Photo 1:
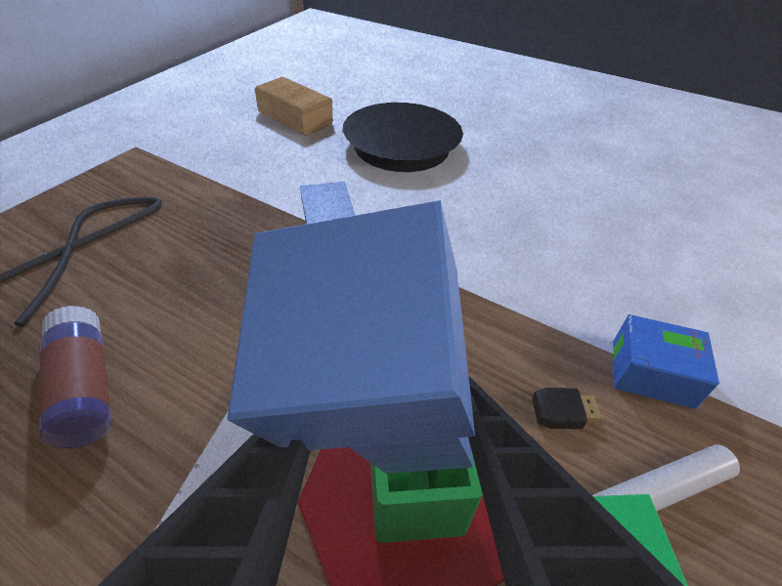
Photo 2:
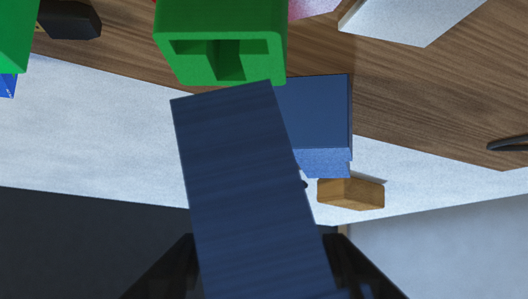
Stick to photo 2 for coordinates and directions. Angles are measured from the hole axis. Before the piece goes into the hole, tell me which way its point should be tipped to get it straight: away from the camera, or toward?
Toward
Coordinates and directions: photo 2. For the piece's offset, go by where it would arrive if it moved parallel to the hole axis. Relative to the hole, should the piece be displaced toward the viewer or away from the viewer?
Away from the viewer
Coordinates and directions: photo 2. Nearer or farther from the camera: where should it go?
farther
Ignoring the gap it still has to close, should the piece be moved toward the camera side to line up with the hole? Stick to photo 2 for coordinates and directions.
No
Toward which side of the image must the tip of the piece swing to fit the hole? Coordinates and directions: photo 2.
Right
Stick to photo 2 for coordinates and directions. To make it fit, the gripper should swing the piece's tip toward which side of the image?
Right
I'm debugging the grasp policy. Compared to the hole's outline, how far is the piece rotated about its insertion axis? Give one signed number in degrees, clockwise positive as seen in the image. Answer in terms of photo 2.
5°
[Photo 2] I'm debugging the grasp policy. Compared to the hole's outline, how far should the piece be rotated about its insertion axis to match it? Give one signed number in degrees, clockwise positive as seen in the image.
-5°
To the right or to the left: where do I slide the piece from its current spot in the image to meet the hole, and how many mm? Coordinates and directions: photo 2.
To the left, 1.1 mm
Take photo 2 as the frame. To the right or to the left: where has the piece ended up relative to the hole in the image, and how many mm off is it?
To the right, 1.1 mm
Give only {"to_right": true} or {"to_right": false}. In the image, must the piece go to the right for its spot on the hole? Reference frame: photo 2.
{"to_right": false}
